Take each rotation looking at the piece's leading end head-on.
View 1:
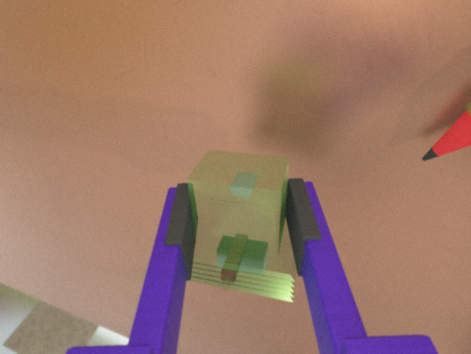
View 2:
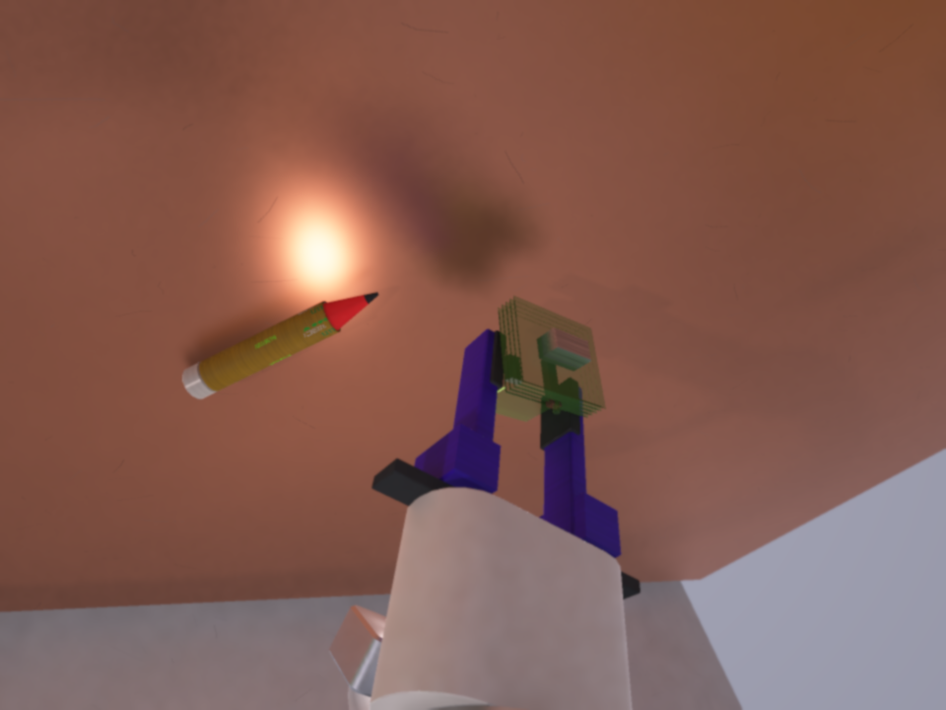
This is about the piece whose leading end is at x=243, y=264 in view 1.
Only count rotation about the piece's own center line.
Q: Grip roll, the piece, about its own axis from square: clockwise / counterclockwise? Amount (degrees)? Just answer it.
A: Counterclockwise, 15°

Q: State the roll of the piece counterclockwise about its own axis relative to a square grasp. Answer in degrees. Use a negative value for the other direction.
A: 15
